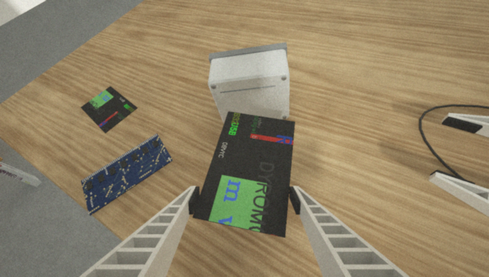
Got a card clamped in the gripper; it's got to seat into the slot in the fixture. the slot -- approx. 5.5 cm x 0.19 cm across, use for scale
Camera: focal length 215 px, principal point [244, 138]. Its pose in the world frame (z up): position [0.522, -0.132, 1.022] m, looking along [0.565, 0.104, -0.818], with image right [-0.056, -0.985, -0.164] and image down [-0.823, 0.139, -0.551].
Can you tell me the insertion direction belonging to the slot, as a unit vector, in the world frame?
[1.00, -0.06, 0.00]

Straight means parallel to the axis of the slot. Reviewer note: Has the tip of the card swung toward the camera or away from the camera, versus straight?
The tip has swung 2.6° away from the camera.

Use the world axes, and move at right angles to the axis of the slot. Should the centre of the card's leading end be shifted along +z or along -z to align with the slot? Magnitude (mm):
14.0 mm -z

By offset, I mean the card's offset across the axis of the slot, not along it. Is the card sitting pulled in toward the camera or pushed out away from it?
Pulled in toward the camera, 15.4 mm.

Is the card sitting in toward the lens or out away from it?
in

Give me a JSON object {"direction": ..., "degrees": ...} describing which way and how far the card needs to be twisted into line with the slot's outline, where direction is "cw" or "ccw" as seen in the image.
{"direction": "ccw", "degrees": 9.4}

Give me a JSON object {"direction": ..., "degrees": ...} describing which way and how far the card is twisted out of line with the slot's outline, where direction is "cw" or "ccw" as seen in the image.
{"direction": "cw", "degrees": 9.4}

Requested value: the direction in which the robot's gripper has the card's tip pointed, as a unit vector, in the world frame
[0.97, -0.25, -0.07]

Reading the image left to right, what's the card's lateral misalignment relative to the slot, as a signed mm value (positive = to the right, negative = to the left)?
+11.5 mm

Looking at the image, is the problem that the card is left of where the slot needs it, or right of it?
It's right of it.

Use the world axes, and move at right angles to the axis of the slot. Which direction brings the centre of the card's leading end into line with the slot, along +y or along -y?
+y

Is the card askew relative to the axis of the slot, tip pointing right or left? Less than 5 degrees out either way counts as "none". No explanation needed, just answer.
right
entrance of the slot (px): [247, 89]
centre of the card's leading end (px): [261, 116]
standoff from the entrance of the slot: 47.8 mm
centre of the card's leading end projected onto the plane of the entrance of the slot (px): [259, 76]
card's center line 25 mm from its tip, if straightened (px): [262, 142]
